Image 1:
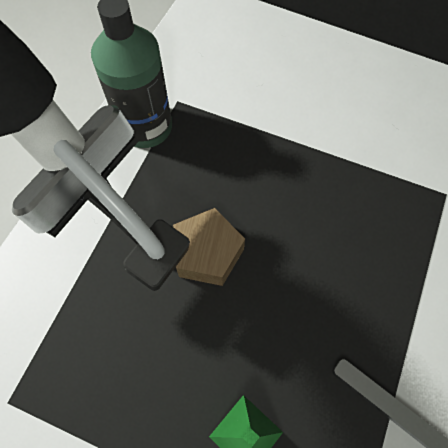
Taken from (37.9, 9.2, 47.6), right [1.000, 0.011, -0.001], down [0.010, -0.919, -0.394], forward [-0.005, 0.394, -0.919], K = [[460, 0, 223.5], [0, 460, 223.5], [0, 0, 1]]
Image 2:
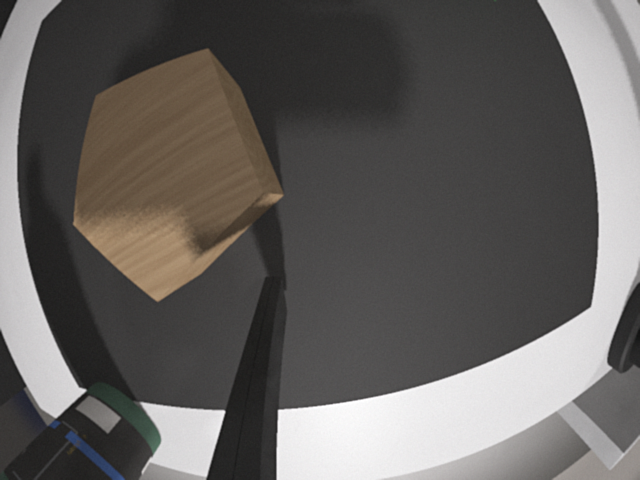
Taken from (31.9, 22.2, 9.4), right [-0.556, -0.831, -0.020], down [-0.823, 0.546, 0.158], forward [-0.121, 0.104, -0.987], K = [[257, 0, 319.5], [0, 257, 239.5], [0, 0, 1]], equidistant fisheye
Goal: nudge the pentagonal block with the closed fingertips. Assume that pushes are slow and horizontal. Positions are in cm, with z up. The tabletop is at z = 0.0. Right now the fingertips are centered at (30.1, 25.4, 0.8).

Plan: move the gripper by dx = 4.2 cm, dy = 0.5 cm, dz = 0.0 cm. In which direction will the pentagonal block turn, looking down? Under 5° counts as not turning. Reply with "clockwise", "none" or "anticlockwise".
none

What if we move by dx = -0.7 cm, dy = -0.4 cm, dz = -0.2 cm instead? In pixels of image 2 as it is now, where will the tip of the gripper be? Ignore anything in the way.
(299, 298)
